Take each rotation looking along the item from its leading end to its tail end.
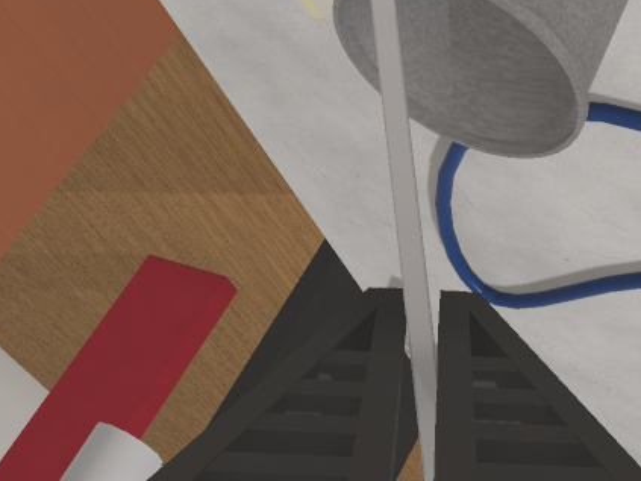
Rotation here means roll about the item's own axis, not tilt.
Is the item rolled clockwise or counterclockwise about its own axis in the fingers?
Clockwise
